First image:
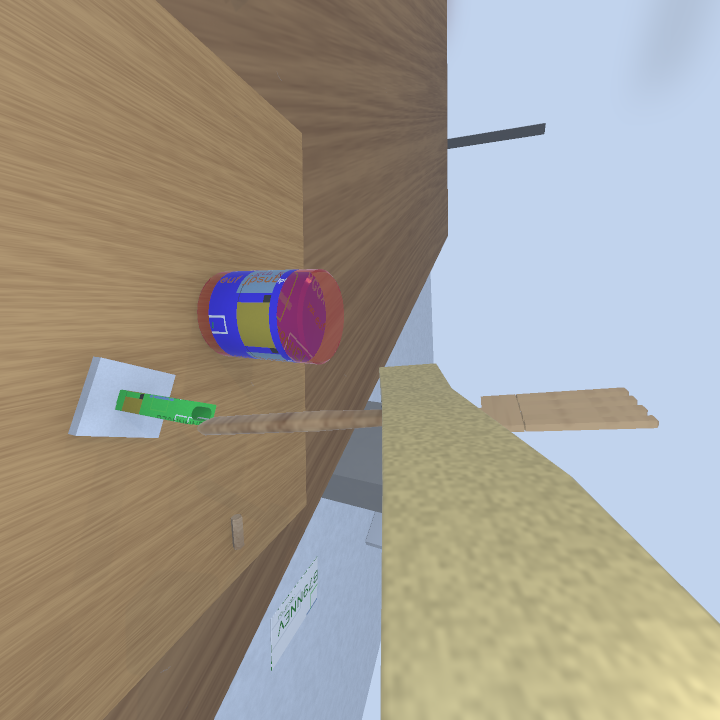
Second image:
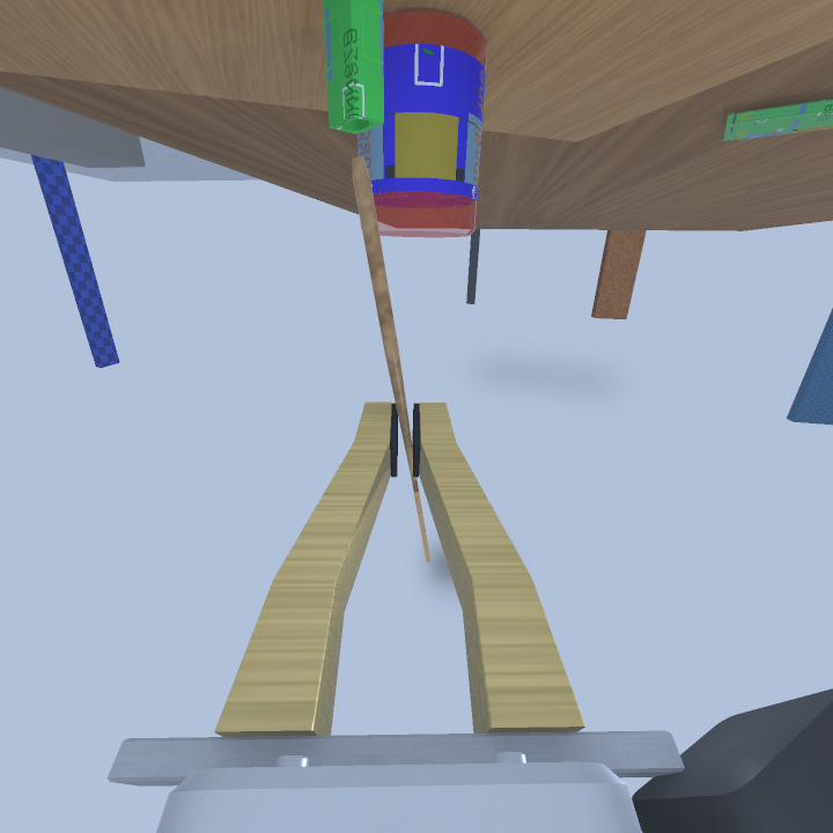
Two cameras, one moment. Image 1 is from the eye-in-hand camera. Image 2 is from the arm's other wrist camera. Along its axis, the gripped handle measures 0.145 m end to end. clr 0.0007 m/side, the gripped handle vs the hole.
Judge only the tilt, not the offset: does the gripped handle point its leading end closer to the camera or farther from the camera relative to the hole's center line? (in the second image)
Closer
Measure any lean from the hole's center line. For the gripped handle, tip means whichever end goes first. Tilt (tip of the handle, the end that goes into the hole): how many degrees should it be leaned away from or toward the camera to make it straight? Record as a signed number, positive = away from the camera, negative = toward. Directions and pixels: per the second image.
4.0°
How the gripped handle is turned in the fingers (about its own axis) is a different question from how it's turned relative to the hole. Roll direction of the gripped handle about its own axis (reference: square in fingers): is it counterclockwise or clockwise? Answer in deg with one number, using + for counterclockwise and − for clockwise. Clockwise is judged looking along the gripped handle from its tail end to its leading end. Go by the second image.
-4.5
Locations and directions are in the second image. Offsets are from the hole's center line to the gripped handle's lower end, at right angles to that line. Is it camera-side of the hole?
Yes.
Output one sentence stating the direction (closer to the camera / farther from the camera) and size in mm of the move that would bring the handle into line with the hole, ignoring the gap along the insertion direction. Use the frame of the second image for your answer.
Move it 8.8 mm farther from the camera.
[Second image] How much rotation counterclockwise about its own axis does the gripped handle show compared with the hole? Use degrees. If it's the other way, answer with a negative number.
33.6
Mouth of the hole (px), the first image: (201, 413)
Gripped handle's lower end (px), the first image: (202, 426)
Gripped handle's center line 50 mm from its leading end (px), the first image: (310, 421)
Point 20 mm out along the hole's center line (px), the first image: (237, 420)
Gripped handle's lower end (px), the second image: (358, 158)
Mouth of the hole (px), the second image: (356, 125)
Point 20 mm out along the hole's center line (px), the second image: (358, 205)
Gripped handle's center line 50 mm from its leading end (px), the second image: (389, 338)
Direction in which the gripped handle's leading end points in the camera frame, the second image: [-0.14, -0.88, -0.46]
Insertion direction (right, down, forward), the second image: [0.02, -0.92, -0.38]
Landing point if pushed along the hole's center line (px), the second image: (356, 114)
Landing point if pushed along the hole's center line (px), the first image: (185, 422)
